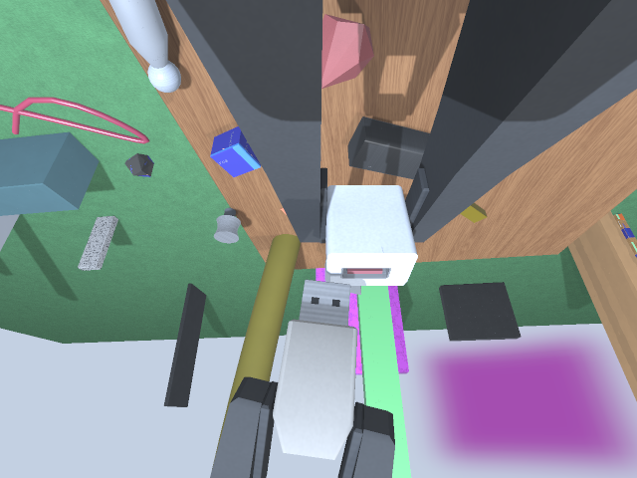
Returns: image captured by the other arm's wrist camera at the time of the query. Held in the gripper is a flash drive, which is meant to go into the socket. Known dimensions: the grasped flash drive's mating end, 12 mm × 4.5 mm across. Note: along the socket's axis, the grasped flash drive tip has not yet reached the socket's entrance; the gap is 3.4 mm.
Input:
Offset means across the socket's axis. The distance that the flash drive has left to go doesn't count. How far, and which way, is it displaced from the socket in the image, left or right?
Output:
10.4 mm left

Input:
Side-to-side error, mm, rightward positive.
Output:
-10.4 mm

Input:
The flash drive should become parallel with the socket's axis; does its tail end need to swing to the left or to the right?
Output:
right

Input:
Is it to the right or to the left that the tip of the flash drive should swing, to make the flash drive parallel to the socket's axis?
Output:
left

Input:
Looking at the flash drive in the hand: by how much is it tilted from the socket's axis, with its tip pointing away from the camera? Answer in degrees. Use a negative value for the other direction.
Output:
-2.8

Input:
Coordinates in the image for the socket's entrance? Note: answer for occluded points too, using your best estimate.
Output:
x=365, y=273

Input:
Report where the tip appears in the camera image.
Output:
x=327, y=285

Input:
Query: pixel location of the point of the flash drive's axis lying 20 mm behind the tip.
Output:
x=318, y=363

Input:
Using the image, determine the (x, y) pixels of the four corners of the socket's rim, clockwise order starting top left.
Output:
x=343, y=268, x=389, y=268, x=386, y=277, x=342, y=277

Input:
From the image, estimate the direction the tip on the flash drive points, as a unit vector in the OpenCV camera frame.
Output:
[0.11, -0.82, 0.56]

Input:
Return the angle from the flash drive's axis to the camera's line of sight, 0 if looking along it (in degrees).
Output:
64.0

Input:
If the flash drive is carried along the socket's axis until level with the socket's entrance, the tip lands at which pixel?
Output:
x=327, y=274

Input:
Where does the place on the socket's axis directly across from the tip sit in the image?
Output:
x=366, y=284
